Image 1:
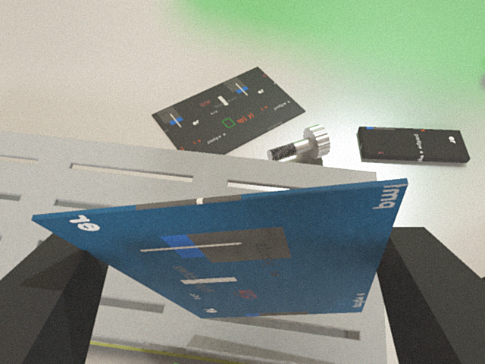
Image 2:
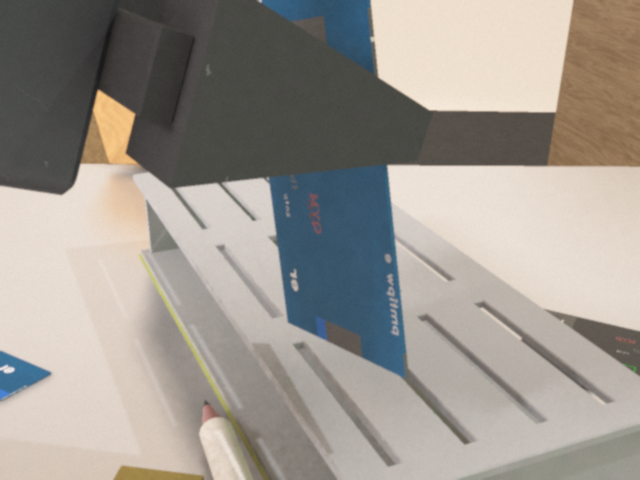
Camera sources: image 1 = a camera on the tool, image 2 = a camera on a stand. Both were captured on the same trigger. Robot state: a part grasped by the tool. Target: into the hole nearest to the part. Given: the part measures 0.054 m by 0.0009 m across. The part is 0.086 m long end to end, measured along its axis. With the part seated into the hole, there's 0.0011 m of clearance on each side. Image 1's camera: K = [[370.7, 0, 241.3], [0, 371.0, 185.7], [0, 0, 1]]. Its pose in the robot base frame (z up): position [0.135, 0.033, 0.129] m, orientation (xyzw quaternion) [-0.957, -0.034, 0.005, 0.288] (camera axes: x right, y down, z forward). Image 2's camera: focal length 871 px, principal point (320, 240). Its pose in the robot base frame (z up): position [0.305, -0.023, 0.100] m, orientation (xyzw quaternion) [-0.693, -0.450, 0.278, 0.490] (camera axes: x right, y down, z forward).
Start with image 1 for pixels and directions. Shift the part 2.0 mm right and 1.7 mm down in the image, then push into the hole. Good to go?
Not yet. Swing the part's back end 12 degrees right, pivoting on its leading end. Twist it 7 degrees clockwise, as seen from its back end. Then make that move, and push it straight in.

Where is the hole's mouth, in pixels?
(281, 324)

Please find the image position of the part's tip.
(278, 314)

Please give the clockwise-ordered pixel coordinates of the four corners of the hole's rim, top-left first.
(205, 310), (359, 331), (359, 340), (204, 318)

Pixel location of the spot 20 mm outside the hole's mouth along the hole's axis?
(287, 315)

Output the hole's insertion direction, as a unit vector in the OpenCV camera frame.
[0.00, 0.48, 0.88]

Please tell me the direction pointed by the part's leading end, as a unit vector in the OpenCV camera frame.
[0.21, 0.48, 0.85]

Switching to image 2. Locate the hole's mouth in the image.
(340, 395)

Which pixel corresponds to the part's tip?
(341, 347)

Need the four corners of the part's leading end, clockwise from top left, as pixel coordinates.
(290, 324), (293, 323), (405, 376), (401, 377)

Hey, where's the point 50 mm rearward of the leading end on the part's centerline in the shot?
(316, 136)

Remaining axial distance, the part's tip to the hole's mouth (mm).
11.7 mm

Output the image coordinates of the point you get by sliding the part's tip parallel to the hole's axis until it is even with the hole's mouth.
(342, 389)

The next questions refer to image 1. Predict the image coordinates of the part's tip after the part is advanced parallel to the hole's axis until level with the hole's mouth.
(275, 320)

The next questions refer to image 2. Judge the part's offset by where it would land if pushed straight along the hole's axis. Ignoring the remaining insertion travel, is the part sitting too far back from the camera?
Yes.

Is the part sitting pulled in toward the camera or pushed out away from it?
Pushed out away from the camera, 2.6 mm.

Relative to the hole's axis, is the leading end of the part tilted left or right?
Right

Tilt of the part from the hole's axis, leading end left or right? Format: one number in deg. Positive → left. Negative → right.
-6
